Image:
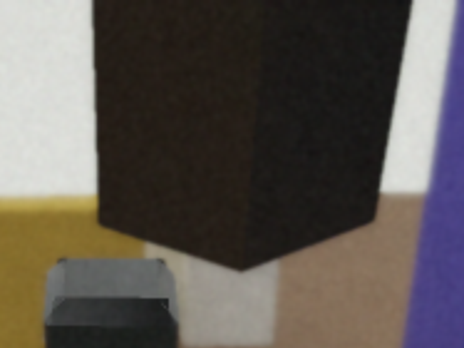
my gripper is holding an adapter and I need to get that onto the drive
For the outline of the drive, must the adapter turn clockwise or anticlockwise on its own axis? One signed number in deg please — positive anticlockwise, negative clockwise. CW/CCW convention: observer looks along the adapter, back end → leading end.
0
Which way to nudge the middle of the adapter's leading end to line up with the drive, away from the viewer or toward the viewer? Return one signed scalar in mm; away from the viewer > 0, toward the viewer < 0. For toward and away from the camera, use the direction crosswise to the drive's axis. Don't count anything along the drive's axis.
0.3
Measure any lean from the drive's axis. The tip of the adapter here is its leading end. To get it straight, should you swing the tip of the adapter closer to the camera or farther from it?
closer
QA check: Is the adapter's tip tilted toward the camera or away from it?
The tip is tilted 12° away from the camera.
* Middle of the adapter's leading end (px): (230, 183)
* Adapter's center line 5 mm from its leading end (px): (238, 68)
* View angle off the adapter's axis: 59°
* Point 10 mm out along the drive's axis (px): (109, 39)
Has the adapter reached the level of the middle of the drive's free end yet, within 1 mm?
No
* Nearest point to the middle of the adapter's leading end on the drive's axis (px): (110, 178)
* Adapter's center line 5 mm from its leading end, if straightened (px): (238, 58)
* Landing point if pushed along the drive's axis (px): (224, 283)
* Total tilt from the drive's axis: 12°
